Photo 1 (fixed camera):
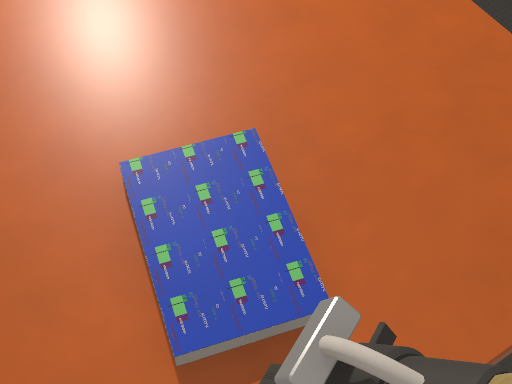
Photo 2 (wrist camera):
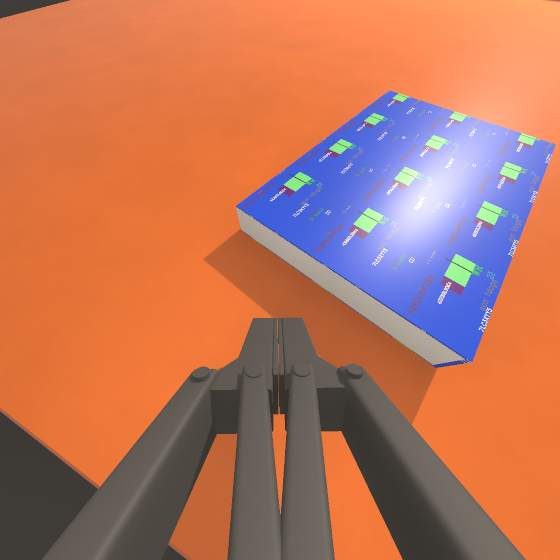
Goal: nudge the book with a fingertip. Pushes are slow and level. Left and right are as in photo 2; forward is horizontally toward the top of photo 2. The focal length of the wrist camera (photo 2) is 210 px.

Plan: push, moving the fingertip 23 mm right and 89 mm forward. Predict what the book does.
It slides, and turns clockwise by about 15° (seen from above).

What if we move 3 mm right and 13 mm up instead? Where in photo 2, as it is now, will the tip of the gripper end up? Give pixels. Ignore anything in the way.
(283, 325)

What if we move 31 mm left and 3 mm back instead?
(211, 340)
